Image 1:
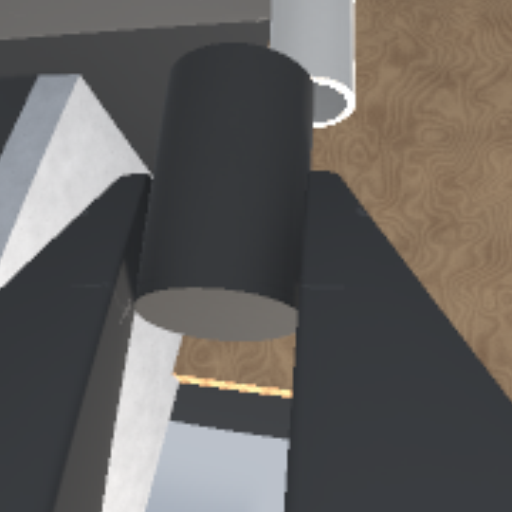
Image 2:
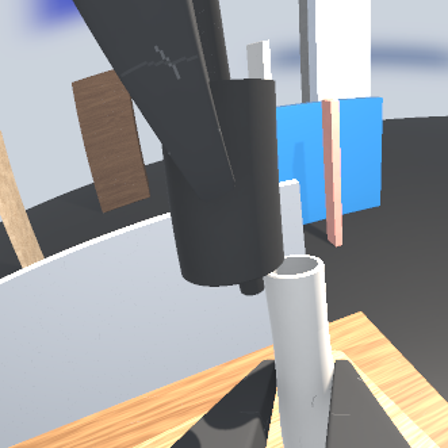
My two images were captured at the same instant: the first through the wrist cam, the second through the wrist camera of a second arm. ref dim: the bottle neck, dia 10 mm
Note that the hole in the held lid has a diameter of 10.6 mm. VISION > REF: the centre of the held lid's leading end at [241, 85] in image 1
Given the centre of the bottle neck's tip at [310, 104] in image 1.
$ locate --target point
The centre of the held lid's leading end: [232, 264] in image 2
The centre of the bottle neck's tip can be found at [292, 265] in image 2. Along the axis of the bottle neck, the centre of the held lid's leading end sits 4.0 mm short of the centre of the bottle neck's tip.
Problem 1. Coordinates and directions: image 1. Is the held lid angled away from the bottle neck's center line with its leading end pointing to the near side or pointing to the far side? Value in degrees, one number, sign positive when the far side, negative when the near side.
-1

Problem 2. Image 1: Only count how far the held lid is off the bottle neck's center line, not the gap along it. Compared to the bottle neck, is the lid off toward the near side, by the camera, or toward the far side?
Toward the near side, 8.5 mm.

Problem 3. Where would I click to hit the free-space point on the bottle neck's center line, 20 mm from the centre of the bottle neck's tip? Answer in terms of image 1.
[306, 270]

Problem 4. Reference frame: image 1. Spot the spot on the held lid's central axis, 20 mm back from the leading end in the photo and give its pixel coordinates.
[223, 273]

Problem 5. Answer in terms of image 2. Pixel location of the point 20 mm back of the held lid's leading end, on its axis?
[218, 118]

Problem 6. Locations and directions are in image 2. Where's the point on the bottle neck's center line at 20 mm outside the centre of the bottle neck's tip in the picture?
[283, 139]

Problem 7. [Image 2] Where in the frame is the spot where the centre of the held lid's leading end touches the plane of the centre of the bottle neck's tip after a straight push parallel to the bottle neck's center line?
[237, 290]

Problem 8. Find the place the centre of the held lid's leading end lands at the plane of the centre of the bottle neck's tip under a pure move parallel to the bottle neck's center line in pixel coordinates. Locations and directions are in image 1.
[244, 54]
